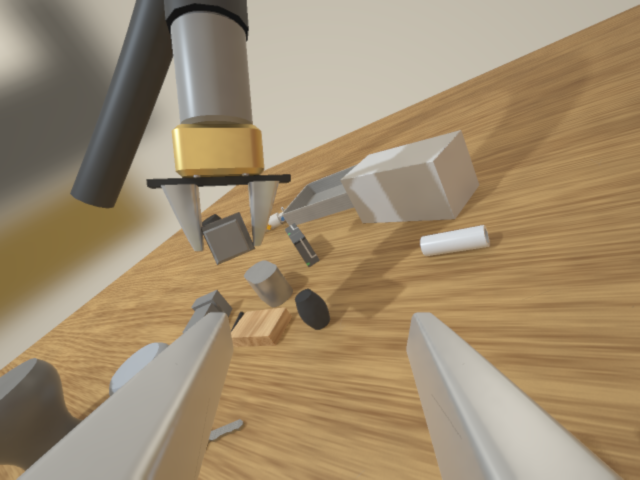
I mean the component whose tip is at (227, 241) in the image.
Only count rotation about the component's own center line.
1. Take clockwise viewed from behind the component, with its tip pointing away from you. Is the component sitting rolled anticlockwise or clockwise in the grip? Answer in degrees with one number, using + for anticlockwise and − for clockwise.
-18
